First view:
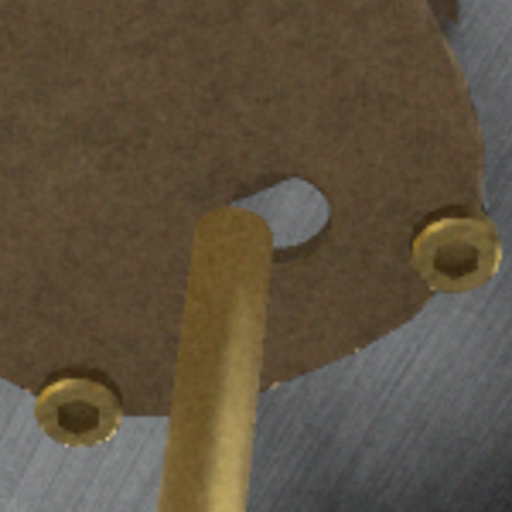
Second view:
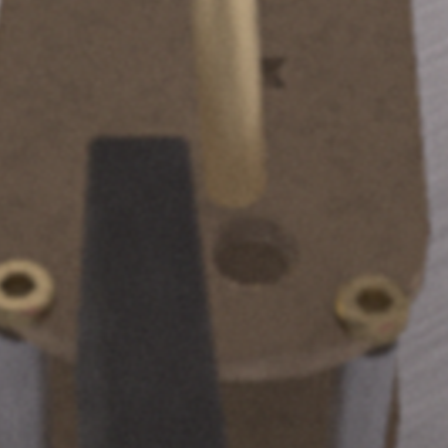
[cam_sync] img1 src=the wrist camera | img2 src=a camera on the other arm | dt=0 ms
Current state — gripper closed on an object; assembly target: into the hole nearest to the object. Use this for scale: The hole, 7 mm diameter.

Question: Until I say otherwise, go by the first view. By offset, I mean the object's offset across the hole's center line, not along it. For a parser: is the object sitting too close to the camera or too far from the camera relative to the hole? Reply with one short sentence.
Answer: It is too close to the camera.
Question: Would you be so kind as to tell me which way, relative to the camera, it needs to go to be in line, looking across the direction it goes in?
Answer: Away from the camera
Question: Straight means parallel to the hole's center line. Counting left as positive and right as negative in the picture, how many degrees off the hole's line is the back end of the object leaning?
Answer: 4°
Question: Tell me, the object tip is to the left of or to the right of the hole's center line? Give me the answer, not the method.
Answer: left
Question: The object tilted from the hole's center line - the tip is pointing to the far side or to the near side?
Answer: near side
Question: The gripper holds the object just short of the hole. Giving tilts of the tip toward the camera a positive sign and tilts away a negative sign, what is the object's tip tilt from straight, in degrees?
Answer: +4°
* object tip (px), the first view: (233, 238)
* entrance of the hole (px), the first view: (279, 224)
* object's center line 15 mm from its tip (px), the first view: (215, 393)
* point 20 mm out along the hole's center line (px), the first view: (281, 412)
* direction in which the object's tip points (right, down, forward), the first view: [0.02, -0.73, 0.68]
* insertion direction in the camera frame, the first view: [-0.05, -0.69, 0.72]
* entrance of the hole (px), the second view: (252, 250)
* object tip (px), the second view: (235, 185)
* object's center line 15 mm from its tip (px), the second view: (226, 52)
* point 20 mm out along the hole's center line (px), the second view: (265, 72)
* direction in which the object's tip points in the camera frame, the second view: [0.10, 0.70, 0.71]
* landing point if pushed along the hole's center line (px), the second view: (233, 223)
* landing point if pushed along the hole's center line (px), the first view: (234, 198)
